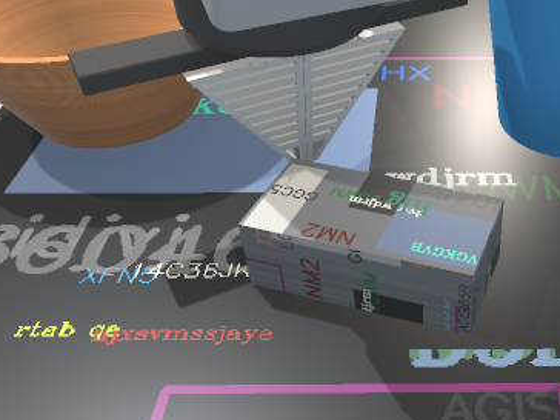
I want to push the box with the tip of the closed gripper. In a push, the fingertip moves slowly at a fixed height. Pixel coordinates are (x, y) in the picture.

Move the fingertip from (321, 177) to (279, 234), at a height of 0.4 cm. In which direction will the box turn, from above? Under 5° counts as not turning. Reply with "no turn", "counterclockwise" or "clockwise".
counterclockwise
